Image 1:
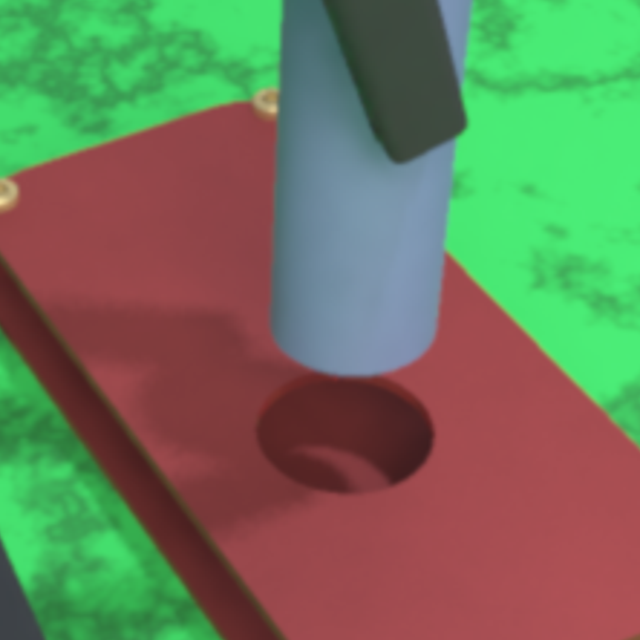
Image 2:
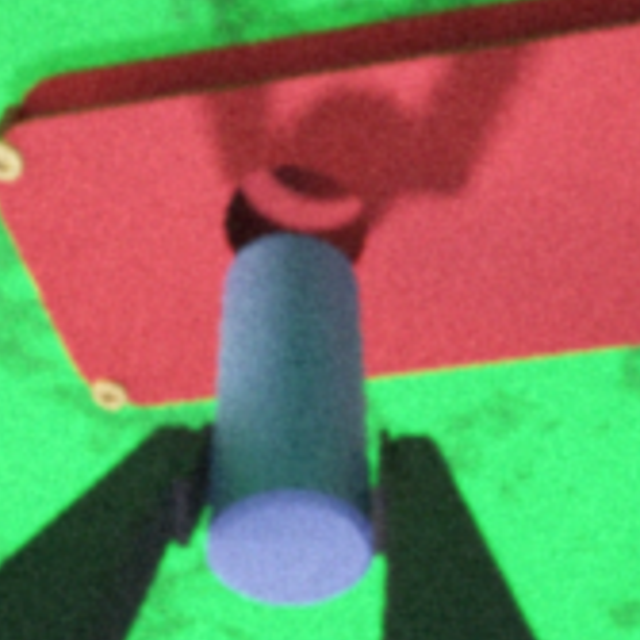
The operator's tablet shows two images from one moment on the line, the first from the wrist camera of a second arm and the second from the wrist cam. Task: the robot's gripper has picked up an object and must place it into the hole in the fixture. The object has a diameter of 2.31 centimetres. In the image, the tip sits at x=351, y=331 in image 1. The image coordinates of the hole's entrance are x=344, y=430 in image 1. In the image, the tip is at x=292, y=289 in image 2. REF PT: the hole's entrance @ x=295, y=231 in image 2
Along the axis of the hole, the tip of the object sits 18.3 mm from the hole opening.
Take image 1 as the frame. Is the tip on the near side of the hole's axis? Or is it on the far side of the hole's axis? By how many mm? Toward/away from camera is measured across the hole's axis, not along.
0.9 mm to the far side
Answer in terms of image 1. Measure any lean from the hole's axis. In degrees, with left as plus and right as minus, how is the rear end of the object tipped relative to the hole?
+2°
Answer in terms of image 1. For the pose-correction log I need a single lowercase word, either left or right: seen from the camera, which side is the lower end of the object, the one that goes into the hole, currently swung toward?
right
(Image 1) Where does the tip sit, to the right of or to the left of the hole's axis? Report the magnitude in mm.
0.5 mm left
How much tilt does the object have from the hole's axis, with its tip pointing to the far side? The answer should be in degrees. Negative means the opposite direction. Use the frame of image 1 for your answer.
-5
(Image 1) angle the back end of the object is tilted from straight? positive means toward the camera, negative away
-5°
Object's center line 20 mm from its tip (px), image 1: x=360, y=209
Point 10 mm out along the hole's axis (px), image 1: x=350, y=380
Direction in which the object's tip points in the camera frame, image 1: [0.06, 0.69, 0.72]
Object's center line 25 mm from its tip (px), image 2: x=292, y=382
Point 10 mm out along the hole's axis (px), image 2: x=290, y=262
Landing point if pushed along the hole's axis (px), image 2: x=301, y=230
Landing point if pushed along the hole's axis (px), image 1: x=341, y=425
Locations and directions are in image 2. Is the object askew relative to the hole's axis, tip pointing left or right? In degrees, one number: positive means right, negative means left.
-5
